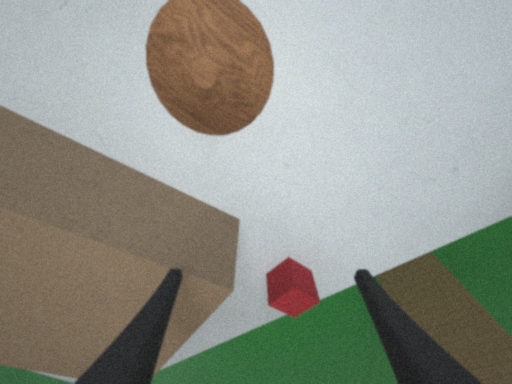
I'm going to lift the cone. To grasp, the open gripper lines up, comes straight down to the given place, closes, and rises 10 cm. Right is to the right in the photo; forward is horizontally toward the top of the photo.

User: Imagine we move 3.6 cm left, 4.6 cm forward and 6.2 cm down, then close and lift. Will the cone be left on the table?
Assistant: Yes.
